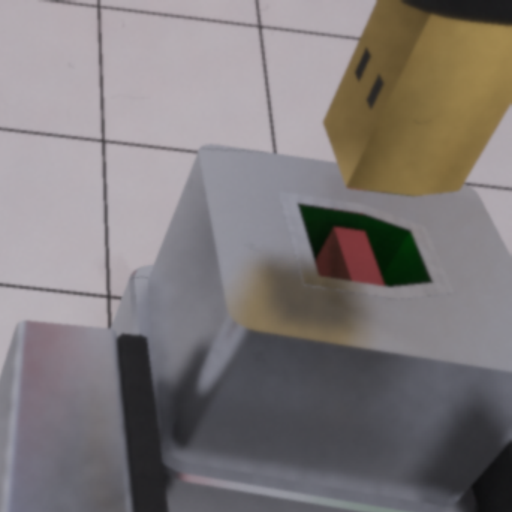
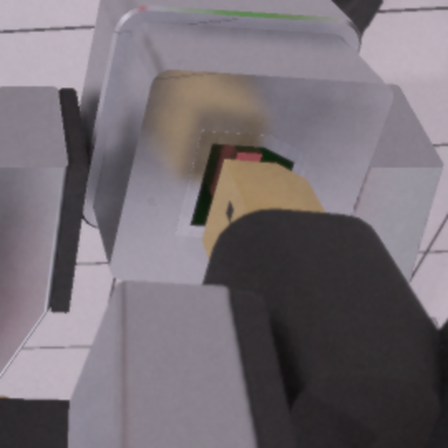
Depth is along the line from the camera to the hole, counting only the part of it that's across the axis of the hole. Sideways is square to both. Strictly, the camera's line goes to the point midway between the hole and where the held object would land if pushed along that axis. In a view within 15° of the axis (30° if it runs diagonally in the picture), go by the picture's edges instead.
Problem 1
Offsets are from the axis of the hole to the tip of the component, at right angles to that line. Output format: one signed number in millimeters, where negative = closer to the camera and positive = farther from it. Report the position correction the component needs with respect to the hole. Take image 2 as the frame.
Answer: 1.6
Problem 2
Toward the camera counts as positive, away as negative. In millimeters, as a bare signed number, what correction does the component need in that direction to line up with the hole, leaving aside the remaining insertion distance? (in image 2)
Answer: -1.6
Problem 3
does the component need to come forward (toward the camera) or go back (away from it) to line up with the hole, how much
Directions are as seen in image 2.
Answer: back, 1.6 mm
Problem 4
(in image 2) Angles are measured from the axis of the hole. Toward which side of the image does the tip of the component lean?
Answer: Right
